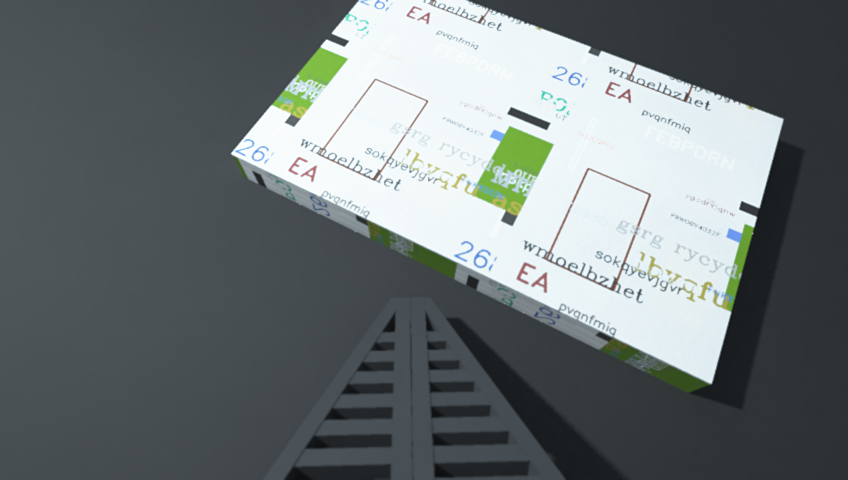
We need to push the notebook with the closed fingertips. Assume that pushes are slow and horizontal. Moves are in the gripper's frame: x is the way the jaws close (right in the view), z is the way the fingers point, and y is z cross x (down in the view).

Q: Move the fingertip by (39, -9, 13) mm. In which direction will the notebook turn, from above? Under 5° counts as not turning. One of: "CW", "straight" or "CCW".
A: CCW
